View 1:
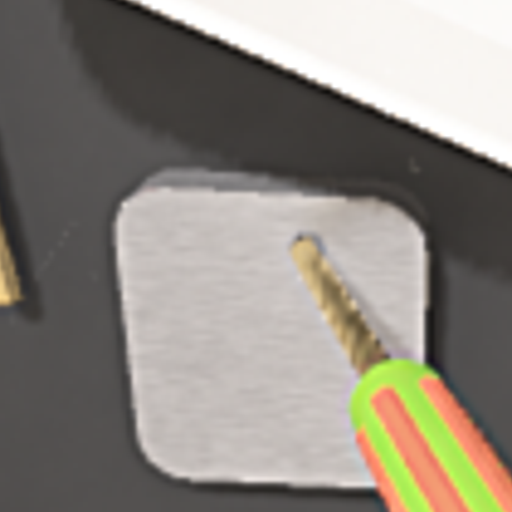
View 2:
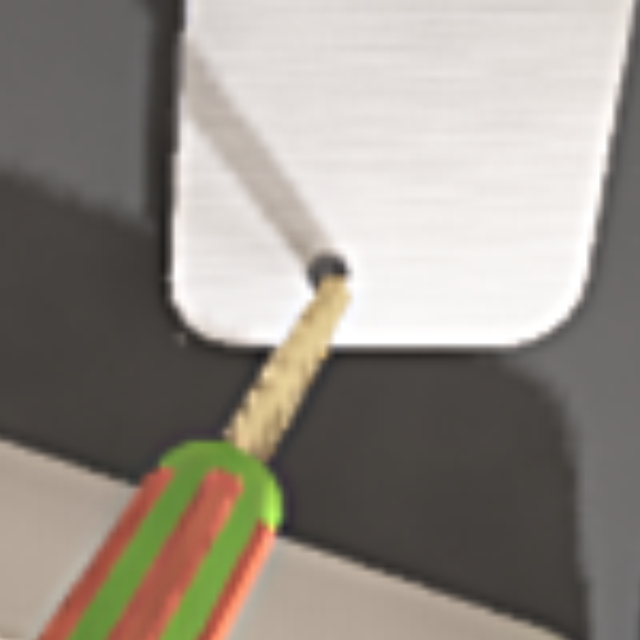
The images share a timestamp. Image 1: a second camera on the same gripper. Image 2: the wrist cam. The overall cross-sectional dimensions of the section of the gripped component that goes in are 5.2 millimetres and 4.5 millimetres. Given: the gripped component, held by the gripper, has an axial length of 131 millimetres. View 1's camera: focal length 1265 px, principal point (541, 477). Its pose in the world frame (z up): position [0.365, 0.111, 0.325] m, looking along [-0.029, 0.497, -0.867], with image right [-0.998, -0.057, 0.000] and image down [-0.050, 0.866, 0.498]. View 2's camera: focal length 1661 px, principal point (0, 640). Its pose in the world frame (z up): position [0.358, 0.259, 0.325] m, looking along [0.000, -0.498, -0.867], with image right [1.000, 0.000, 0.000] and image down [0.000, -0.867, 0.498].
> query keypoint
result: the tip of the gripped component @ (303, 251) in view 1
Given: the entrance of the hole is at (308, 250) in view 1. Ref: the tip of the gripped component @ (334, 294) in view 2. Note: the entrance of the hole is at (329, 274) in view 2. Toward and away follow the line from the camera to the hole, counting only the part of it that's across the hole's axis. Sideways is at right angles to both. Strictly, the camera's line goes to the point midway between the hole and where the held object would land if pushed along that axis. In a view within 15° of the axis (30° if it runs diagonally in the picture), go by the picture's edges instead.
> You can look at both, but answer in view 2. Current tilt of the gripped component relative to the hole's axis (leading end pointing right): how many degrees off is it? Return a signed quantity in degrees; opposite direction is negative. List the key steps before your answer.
Leading end at (334, 294)
50 mm back along its center line: (246, 446)
If it were straight, that would be at (417, 446)
The difference has a component of 148.7 px left
At about 9.68 px/mm, that's 148.7 / 9.68 = 15.4 mm
Its back end leans asin(15.4 / 50) = 18° that way, so its leading end points right
So: 18

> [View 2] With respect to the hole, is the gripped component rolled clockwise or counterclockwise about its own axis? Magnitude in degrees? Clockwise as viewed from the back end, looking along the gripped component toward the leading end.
Unclear from this view: somewhere between 32° clockwise and 6° counterclockwise. A closer look or another angle would help.

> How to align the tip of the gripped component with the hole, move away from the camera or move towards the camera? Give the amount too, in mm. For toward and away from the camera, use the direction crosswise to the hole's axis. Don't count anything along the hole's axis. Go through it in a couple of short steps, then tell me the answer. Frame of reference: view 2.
View 2: leading end at (334, 294), hole at (329, 274)
View 1: leading end at (303, 251), hole at (308, 250)
Let g be the gap along the axis, d the offset away from view 2's camera, and s the offset to the right in view 2
s ≈ -0.7 mm
In view 2 it looks 2.6 mm out along the axis: 0.35 g + 0.94 d = 2.6
In view 1 it looks 0.6 mm out along the axis: 0.38 g - 0.5 d + 0.78 s = 0.6
Solving: g = 4.5 mm, d = 1.1 mm
So: Towards, 1.1 mm
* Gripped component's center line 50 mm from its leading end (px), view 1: (372, 364)
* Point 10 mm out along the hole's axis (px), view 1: (299, 270)
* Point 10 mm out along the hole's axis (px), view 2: (342, 298)
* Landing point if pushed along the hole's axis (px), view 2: (328, 284)
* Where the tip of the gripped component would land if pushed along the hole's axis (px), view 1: (307, 243)
